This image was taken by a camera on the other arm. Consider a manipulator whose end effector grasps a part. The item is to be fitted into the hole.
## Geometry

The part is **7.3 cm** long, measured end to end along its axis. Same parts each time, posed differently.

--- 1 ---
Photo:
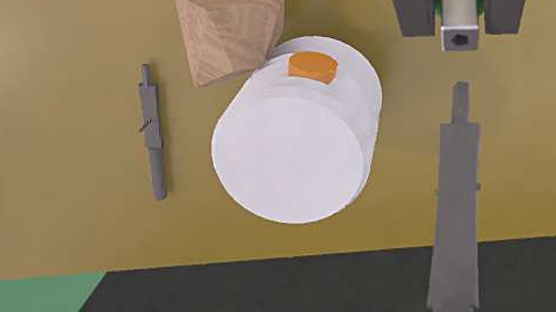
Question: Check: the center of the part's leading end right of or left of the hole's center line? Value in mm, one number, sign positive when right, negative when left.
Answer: 0.1
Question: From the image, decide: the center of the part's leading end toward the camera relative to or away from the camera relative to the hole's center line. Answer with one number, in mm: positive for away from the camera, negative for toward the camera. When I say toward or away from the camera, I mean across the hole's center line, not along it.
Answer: 3.8
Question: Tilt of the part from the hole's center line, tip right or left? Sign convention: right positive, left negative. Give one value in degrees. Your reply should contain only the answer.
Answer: 3.3
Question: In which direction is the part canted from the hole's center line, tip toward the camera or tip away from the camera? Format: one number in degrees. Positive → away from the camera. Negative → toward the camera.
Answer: -2.9
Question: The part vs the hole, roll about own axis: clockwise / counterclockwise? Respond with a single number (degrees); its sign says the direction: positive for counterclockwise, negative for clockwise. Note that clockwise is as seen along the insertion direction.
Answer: 7.3

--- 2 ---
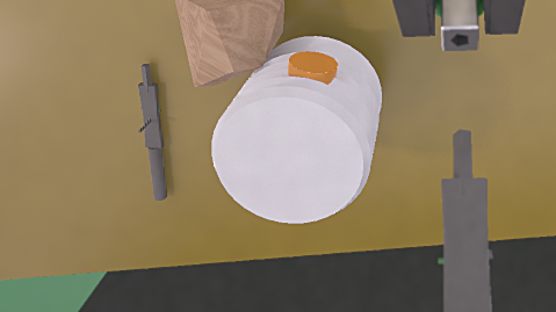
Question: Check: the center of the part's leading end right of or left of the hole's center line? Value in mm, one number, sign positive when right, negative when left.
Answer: 0.0
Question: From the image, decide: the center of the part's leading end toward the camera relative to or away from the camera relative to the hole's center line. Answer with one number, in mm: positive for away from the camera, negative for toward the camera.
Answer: 0.0
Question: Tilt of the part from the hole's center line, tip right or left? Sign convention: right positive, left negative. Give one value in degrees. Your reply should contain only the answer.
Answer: 0.0
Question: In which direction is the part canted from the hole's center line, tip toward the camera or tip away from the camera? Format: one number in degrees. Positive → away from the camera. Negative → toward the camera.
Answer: 0.0
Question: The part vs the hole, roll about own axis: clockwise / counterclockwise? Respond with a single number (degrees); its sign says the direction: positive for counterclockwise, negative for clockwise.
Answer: 0.0

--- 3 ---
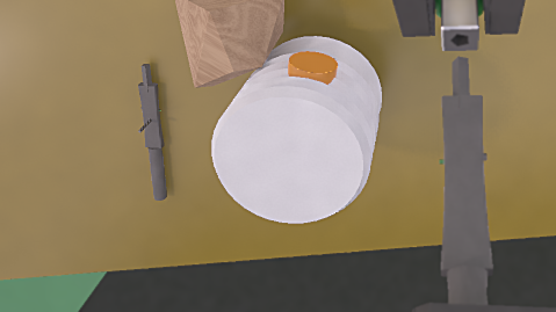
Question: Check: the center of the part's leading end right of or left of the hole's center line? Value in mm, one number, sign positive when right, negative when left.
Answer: 0.1
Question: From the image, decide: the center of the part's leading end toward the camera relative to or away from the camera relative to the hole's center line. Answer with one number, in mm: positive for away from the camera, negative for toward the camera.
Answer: 0.0
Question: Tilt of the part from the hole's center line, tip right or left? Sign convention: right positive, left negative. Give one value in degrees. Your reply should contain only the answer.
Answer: 0.0
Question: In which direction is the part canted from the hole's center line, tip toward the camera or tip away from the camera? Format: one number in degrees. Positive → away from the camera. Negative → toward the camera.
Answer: 0.1
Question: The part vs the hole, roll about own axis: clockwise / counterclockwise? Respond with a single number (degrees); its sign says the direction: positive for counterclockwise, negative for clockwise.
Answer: 0.0

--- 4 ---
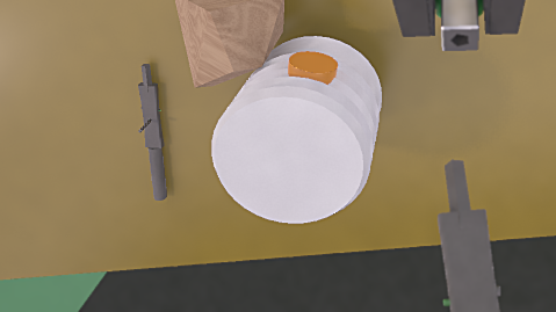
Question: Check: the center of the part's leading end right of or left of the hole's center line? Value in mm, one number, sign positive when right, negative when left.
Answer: -1.6
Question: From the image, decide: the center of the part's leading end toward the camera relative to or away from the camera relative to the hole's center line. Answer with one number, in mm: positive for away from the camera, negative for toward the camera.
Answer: -0.1
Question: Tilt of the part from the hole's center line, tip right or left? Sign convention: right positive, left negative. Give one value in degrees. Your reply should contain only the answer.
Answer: -6.2
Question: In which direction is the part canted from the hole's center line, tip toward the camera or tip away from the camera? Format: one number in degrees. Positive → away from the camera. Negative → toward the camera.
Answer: 2.6
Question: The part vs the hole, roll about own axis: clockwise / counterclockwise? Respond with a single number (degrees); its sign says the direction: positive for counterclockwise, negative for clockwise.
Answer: -3.0

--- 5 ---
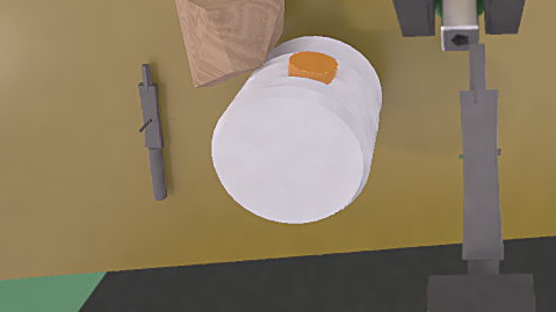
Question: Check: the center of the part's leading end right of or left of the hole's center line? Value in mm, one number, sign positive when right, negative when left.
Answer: 3.7
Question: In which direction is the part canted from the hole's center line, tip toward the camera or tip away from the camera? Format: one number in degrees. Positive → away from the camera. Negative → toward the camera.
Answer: -30.2
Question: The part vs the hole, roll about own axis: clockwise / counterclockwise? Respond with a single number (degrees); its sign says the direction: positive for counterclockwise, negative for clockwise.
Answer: 5.5

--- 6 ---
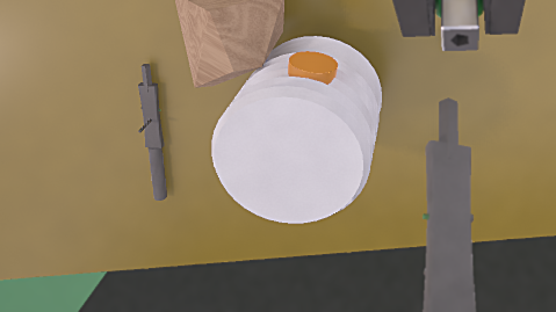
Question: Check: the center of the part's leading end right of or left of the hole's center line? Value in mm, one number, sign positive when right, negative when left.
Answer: -2.7
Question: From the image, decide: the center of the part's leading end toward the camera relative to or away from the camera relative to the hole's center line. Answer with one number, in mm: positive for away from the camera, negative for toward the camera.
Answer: -1.5
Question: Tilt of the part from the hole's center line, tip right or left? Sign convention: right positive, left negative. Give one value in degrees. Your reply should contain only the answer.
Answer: 0.0
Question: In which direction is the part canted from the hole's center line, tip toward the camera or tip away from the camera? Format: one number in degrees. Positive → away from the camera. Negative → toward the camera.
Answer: 0.0
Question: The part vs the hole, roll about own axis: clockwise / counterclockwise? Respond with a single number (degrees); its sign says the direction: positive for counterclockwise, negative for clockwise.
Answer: -21.0

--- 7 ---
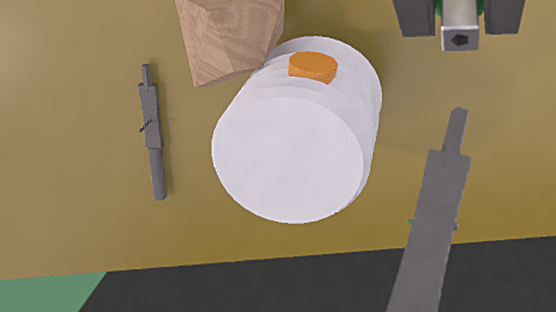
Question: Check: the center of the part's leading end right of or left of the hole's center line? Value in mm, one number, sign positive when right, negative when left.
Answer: -0.3
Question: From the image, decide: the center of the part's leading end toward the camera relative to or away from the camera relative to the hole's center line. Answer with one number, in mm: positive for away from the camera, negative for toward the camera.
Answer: 1.5
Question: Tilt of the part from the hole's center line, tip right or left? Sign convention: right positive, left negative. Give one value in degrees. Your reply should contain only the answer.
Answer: 13.1
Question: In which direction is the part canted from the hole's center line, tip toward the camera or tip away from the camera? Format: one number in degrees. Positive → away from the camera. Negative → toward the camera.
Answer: -2.6
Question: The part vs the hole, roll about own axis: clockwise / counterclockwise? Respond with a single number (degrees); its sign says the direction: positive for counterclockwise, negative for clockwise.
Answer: -0.3

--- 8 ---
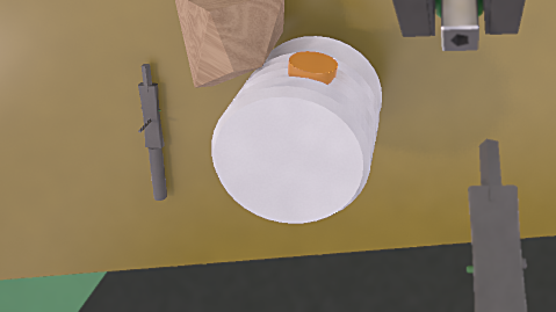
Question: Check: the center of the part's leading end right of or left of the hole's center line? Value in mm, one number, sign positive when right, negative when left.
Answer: 4.8
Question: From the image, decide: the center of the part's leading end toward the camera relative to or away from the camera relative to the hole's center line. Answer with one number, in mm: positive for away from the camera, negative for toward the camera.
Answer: -2.4
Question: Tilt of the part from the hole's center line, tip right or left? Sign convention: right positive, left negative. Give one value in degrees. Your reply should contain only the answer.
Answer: 0.1
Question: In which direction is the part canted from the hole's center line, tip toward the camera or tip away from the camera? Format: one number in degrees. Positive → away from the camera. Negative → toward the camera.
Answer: 9.2
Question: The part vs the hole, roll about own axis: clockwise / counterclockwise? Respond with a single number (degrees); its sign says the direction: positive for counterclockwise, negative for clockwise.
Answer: -0.2
